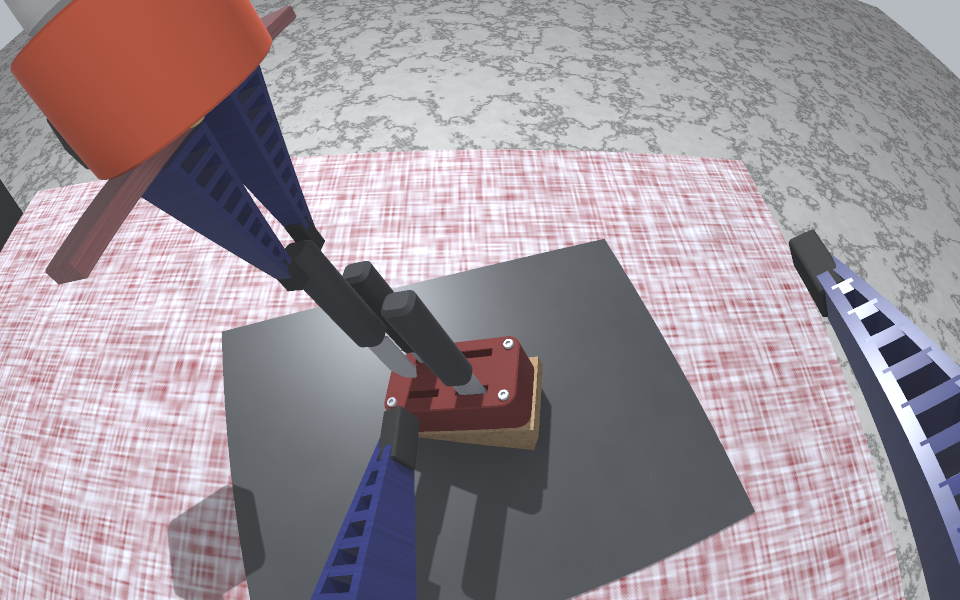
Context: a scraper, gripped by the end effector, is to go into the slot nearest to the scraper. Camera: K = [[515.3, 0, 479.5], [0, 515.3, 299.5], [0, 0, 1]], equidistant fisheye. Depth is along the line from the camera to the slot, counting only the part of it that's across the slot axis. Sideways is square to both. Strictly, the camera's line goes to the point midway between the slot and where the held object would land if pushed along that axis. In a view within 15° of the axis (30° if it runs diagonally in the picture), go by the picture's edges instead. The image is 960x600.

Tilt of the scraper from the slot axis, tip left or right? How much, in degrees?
0 degrees
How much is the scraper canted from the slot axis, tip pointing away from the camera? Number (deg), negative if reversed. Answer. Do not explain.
0
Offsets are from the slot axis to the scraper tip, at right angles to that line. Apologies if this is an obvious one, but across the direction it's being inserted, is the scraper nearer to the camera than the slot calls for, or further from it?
further
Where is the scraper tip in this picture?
(411, 376)
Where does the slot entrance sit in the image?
(423, 393)
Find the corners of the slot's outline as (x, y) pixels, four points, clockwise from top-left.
(409, 391), (438, 389), (437, 396), (407, 398)
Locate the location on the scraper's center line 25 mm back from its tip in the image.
(385, 350)
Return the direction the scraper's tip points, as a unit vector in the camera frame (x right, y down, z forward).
[0.37, 0.59, 0.72]
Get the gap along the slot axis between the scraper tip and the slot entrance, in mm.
11.0 mm
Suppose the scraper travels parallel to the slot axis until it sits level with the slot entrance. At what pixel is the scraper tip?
(421, 387)
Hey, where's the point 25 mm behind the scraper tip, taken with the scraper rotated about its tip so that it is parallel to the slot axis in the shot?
(385, 350)
